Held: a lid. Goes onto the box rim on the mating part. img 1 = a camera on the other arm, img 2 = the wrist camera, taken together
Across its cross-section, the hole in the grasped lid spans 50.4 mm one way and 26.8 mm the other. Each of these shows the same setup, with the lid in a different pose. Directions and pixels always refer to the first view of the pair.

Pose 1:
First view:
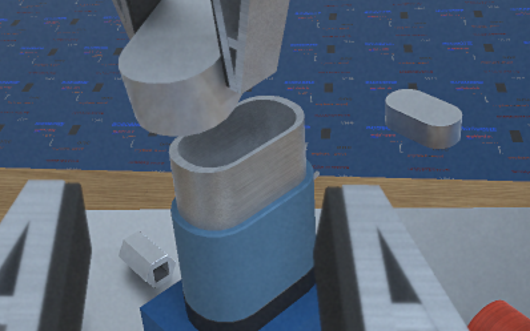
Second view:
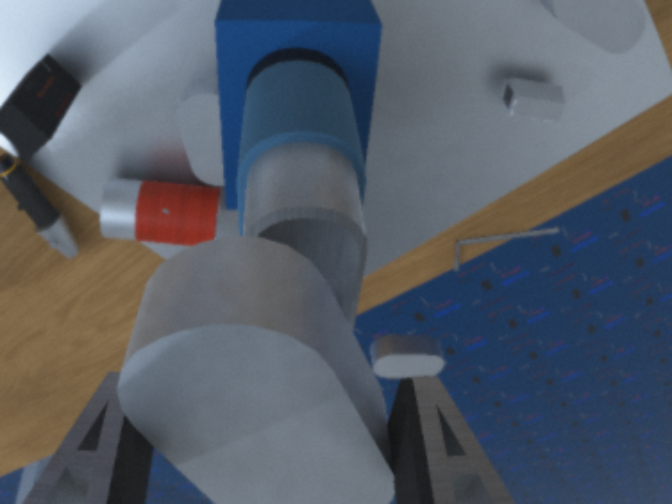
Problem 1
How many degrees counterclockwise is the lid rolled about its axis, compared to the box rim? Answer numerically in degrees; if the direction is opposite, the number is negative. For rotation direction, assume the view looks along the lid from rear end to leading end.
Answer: +26.0
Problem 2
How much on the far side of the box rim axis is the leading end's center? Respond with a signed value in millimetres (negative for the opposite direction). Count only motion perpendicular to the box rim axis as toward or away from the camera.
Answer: -14.8
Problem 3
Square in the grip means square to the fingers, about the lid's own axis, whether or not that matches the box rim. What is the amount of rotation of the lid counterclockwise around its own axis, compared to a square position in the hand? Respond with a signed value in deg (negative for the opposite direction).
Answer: +26.0
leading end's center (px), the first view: [203, 76]

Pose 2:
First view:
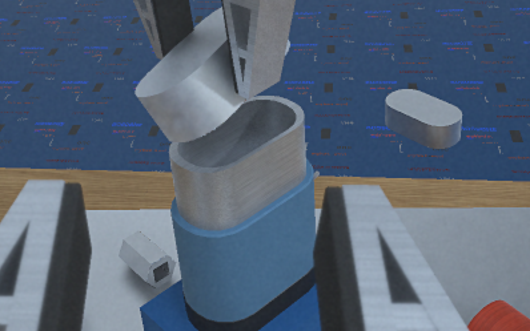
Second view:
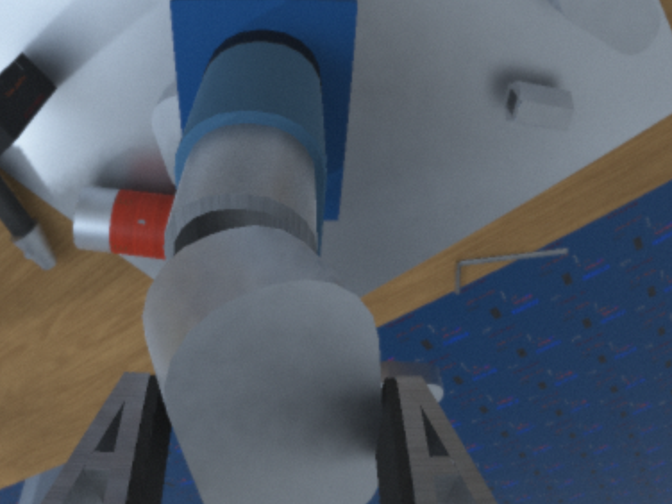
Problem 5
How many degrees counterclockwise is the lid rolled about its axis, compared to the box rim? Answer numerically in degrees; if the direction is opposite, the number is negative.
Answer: +7.6
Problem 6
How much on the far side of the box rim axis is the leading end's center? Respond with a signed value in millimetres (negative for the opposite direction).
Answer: +2.6
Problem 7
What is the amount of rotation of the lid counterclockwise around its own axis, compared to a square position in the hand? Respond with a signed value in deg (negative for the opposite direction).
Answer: +10.3
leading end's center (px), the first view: [229, 88]

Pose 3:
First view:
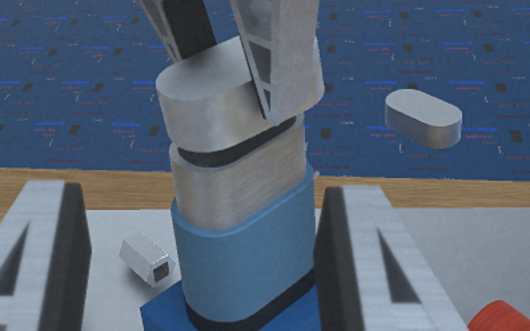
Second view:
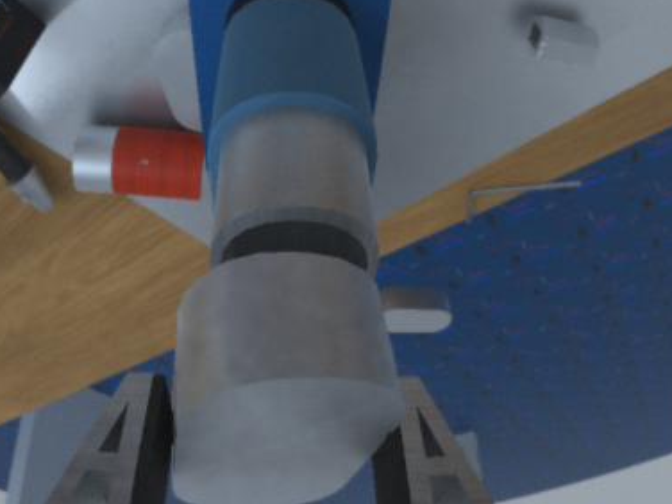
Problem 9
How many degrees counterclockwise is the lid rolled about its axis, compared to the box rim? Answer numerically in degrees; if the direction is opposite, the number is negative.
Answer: -10.1
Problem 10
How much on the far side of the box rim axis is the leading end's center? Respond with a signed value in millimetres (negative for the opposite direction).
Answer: -2.8
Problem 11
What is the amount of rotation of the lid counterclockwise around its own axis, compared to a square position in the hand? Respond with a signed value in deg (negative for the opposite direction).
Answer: -9.9
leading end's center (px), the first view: [246, 110]

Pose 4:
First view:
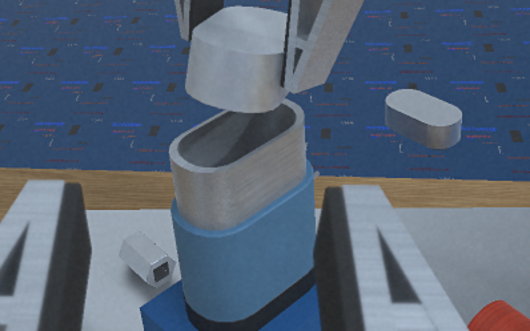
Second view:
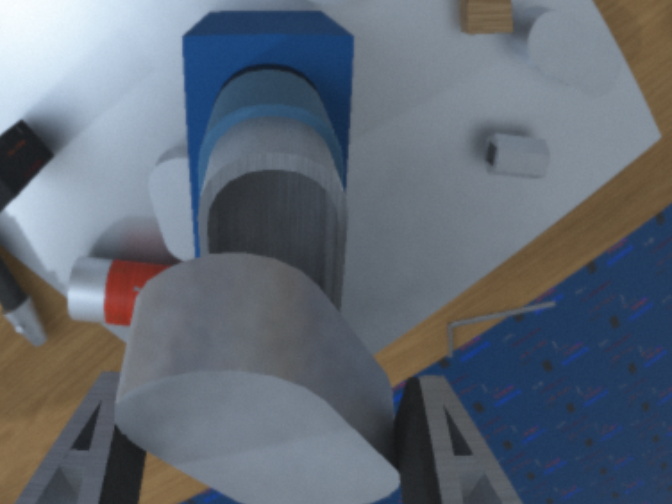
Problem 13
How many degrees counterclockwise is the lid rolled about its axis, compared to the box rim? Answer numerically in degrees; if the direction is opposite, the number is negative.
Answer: +30.5
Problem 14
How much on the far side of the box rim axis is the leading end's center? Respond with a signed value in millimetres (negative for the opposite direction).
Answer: +3.0
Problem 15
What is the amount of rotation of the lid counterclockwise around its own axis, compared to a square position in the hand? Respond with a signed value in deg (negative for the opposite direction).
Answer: +30.5
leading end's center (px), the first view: [244, 81]

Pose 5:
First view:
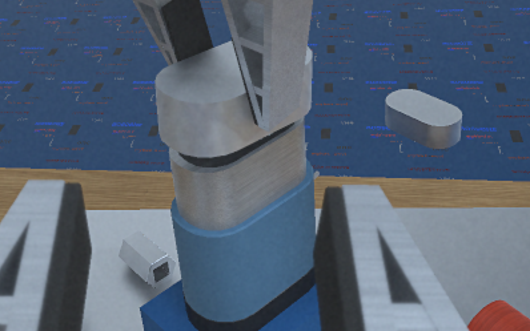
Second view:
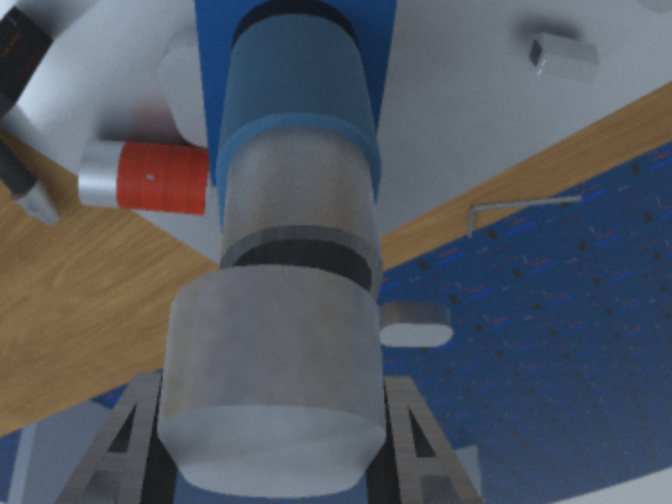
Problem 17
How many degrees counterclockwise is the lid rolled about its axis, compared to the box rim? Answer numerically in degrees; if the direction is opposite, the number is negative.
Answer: 0.0
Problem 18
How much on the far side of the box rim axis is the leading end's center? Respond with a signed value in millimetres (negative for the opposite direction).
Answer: -5.2
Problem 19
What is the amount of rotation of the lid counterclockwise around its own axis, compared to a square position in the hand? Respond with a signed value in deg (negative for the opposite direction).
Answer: 0.0
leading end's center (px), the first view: [236, 117]

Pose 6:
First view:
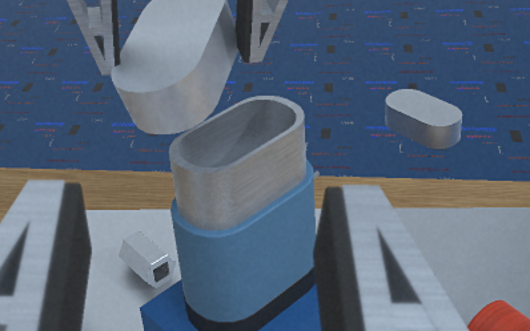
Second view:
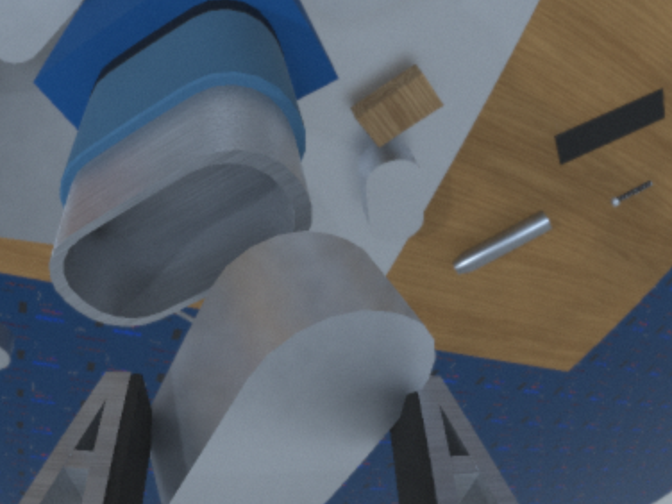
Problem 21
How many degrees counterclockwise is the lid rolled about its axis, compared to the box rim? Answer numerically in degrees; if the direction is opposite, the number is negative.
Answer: +30.2
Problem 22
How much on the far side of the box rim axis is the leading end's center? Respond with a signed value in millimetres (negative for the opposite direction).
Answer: +9.6
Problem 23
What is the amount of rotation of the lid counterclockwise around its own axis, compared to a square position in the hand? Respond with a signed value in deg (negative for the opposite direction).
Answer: -28.3
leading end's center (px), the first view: [188, 76]
